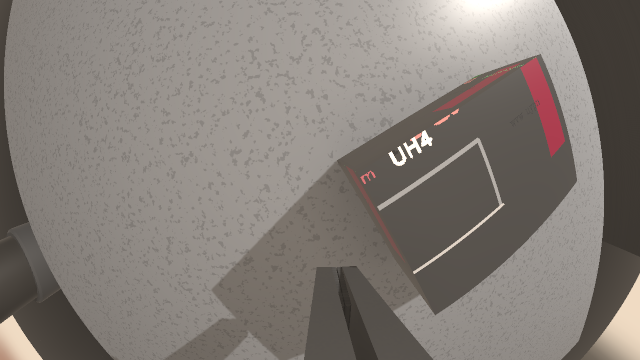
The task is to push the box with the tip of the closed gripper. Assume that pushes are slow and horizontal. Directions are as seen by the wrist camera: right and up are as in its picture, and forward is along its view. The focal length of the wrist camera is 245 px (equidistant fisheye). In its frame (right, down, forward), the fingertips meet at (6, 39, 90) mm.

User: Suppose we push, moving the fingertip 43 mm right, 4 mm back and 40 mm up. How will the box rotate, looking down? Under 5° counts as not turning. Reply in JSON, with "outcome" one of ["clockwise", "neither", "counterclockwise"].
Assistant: {"outcome": "clockwise"}

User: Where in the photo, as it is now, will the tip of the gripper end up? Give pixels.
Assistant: (446, 176)

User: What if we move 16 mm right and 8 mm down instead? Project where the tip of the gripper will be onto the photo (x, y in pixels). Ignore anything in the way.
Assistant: (375, 295)

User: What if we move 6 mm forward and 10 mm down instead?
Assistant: (334, 296)

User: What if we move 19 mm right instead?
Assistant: (383, 278)

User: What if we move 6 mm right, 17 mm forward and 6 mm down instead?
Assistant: (345, 276)

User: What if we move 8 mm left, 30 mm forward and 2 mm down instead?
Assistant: (316, 260)

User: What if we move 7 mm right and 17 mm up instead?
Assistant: (353, 237)
